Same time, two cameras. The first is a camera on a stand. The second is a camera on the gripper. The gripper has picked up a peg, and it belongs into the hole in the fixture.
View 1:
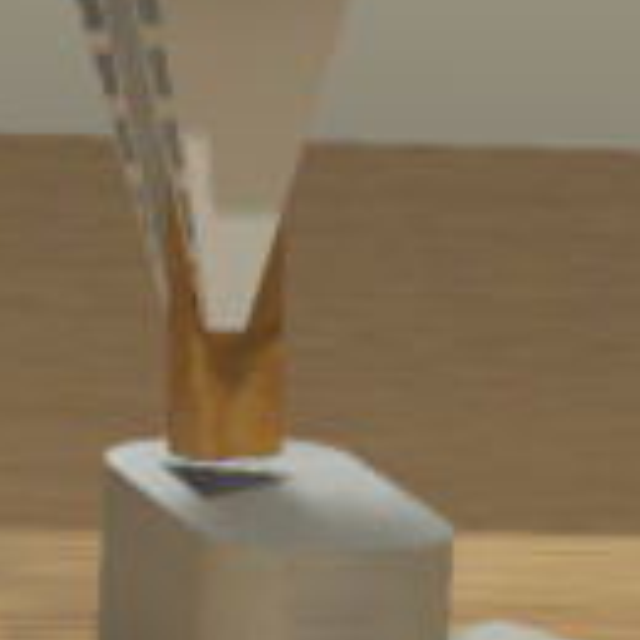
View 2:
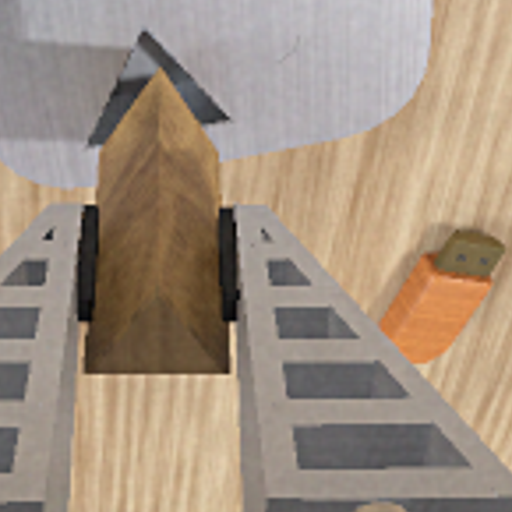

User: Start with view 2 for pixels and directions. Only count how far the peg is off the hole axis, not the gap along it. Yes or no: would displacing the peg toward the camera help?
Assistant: Yes

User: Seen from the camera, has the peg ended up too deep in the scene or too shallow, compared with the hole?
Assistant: Too deep

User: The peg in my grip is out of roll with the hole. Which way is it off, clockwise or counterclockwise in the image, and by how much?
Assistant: Clockwise, by 7°.

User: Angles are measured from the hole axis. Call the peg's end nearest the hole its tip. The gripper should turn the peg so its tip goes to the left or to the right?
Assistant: So the tip goes to the left.

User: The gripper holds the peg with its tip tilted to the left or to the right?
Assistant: The tip is tilted to the right.
